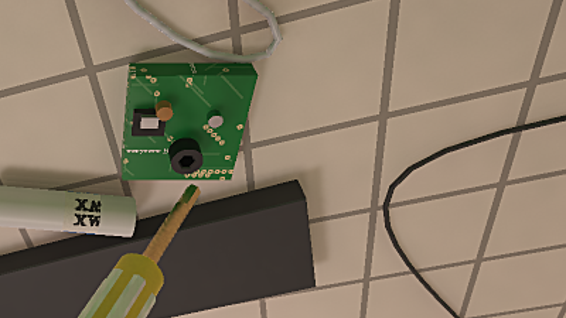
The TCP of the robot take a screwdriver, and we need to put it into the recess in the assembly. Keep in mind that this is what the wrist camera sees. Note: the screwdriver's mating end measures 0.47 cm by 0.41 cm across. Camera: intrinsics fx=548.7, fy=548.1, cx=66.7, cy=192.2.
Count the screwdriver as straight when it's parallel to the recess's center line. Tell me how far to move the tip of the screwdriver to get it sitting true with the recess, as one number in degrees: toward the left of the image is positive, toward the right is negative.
28°
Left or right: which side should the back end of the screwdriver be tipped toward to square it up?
Right
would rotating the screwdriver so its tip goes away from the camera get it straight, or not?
no
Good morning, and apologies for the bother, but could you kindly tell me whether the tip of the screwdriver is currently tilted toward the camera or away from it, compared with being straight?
Away
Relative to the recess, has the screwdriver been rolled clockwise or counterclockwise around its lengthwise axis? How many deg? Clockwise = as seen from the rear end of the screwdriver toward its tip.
Hard to tell from this view: somewhere between 20 degrees clockwise and 12 degrees counterclockwise. A closer look or another angle would help.
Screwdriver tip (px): [194, 189]
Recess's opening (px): [187, 162]
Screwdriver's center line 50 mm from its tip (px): [124, 297]
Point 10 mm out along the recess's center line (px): [192, 181]
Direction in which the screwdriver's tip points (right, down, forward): [0.51, -0.56, 0.65]
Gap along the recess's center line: 14 mm
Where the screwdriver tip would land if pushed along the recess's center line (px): [187, 162]
